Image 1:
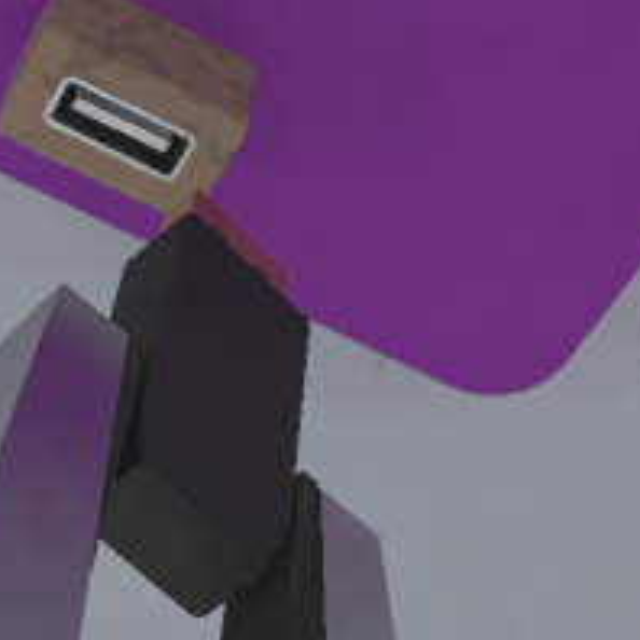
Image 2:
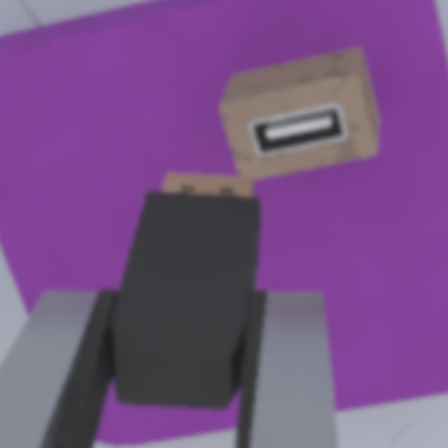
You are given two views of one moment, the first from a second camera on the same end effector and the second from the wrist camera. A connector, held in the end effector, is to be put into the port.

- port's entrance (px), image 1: (120,129)
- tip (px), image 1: (228,242)
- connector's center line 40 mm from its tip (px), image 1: (180,491)
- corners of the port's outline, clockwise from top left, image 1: (69,79), (191,140), (169,177), (48,118)
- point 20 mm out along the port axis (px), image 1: (92,238)
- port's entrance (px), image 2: (298,130)
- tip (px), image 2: (209,186)
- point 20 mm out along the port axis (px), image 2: (285,187)
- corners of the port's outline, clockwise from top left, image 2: (252,124), (336,106), (344,135), (260,153)
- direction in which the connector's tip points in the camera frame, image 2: [0.02, -0.48, 0.88]
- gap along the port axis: 12.1 mm
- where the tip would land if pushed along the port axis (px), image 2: (221,152)
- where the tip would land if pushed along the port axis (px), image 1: (237,177)

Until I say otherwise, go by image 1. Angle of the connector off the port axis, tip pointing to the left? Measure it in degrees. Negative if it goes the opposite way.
-1

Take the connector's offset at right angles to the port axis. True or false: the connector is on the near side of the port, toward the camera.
False

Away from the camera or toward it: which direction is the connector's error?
Away from the camera.

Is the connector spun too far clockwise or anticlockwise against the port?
clockwise

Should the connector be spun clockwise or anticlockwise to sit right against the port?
anticlockwise

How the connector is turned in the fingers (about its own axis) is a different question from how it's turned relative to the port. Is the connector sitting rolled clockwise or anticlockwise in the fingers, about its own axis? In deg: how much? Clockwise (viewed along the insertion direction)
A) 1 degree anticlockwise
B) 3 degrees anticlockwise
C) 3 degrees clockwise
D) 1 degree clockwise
C

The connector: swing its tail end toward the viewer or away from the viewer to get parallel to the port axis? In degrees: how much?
away, 4 degrees

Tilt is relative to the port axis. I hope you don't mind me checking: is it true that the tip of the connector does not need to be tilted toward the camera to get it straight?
No

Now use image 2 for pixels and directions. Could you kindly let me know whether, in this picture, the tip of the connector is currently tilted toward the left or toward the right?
The tip is tilted toward the left.

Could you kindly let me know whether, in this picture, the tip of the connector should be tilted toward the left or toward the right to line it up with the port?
The tip should be tilted toward the right.

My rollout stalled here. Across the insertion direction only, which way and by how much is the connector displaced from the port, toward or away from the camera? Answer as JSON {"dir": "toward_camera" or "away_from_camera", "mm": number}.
{"dir": "away_from_camera", "mm": 7.2}

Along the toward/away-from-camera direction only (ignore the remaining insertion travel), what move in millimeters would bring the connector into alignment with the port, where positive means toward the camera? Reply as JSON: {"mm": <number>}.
{"mm": 7.2}
